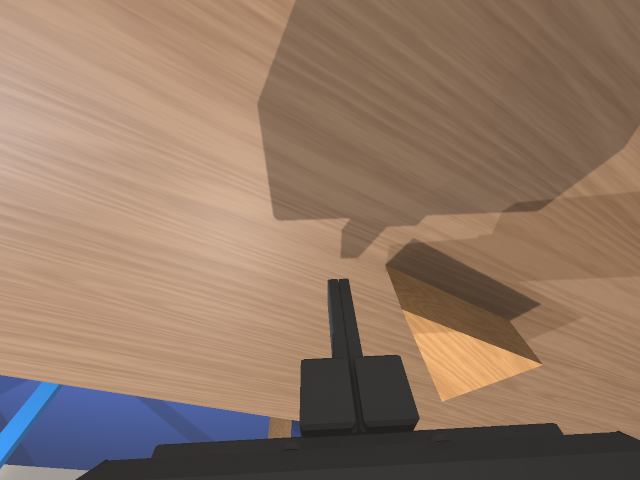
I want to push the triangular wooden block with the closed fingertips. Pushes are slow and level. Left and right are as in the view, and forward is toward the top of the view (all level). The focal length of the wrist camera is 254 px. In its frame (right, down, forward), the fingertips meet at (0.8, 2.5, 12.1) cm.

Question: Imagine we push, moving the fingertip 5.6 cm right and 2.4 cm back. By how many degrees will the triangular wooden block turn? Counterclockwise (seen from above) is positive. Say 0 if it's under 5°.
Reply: -22
